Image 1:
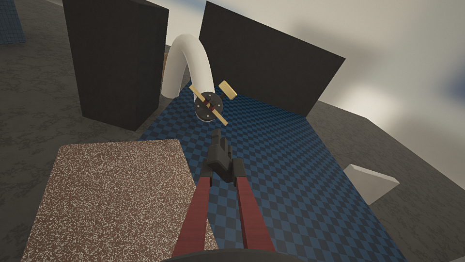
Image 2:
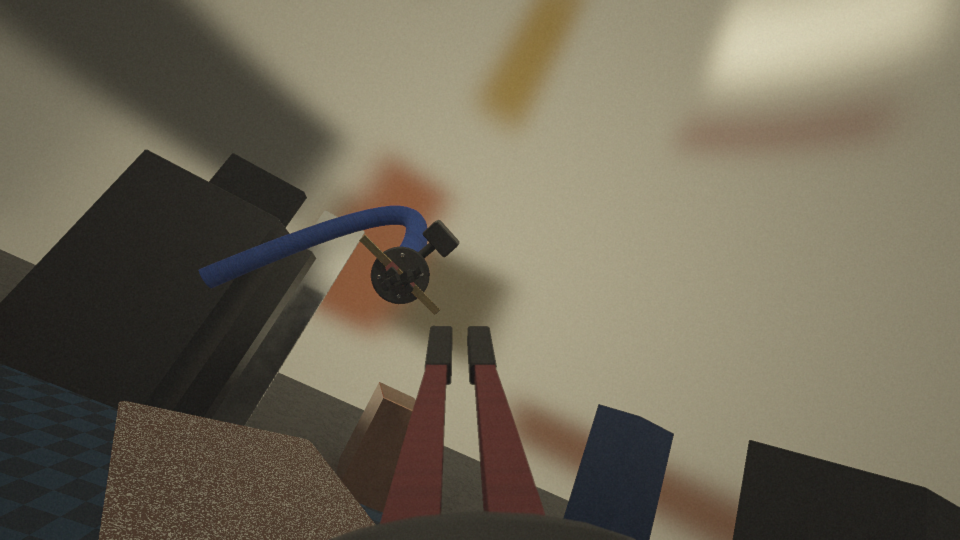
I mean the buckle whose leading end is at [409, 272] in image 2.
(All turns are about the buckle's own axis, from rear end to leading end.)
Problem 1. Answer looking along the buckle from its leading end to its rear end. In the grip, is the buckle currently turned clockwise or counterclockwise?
clockwise
